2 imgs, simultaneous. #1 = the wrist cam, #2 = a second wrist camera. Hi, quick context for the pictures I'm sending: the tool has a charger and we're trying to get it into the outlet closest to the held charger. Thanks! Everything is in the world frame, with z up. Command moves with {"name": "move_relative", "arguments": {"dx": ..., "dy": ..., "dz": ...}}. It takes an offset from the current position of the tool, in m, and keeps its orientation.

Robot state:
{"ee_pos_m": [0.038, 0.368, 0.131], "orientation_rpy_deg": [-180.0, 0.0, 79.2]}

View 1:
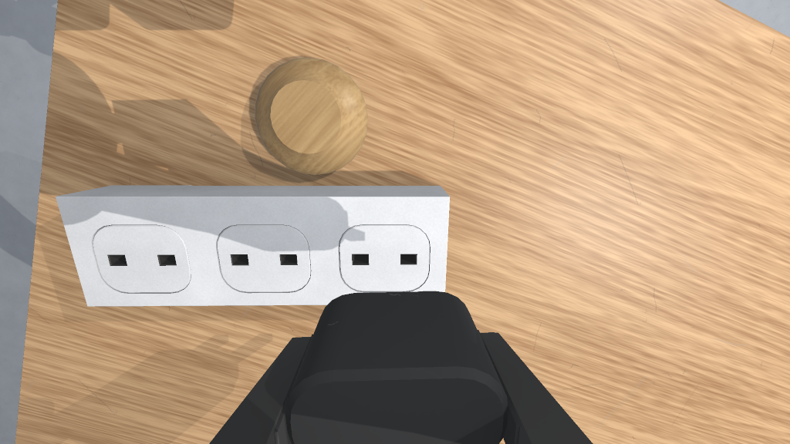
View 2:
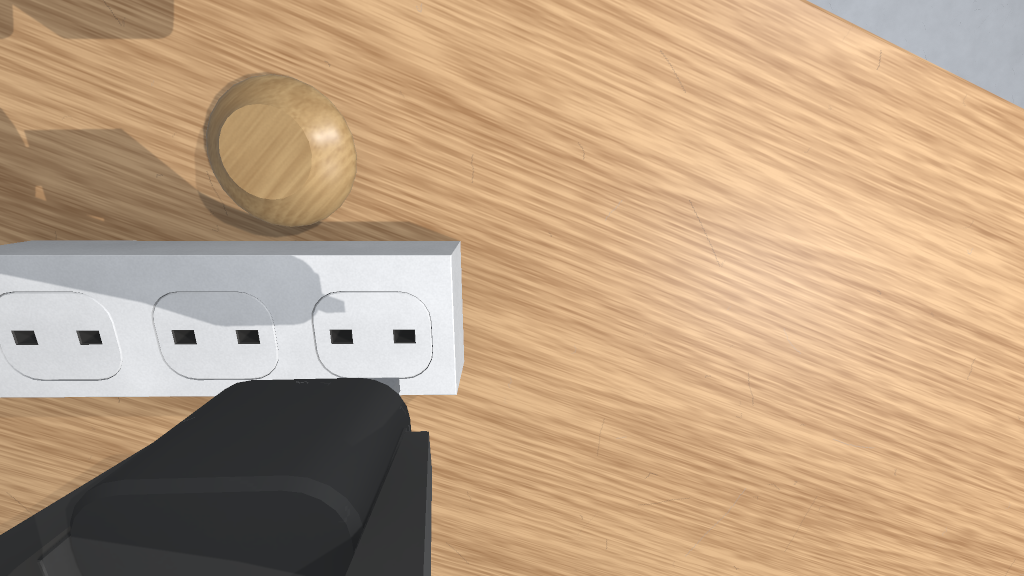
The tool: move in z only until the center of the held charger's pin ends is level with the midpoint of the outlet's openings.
{"name": "move_relative", "arguments": {"dx": 0.000, "dy": 0.000, "dz": -0.036}}
